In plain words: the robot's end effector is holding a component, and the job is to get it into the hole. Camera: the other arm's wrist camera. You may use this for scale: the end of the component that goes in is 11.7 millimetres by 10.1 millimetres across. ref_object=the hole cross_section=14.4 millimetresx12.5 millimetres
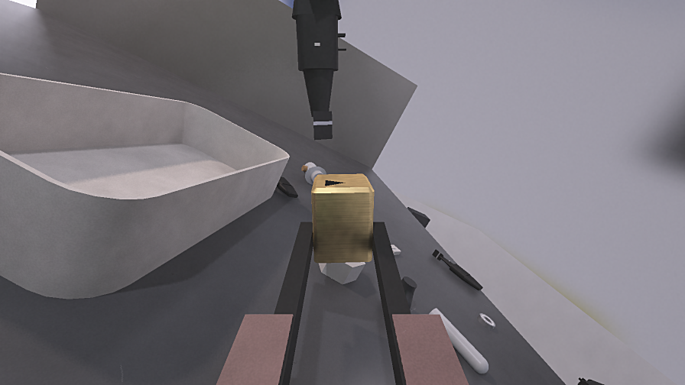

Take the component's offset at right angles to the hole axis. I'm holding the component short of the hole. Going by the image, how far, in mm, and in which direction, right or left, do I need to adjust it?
6 mm, right
